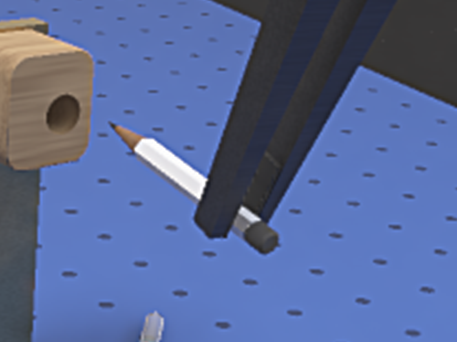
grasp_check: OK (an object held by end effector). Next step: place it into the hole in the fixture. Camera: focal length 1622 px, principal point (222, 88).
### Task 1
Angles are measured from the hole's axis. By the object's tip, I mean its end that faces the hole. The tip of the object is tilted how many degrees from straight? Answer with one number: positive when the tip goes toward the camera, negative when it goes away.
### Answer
+5°
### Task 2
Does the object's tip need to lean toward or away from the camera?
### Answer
It needs to lean away from the camera.
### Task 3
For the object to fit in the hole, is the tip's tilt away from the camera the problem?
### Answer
No
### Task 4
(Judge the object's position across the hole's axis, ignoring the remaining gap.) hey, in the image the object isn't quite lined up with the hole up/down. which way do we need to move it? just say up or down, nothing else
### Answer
down
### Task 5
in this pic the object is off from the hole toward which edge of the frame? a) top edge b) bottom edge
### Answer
a
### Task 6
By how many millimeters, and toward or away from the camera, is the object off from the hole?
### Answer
1.8 mm toward the camera.
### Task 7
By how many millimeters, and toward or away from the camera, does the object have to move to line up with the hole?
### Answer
1.8 mm away from the camera.
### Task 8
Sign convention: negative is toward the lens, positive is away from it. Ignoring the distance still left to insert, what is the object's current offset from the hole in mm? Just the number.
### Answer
-1.8
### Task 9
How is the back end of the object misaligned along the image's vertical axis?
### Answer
Tilted down
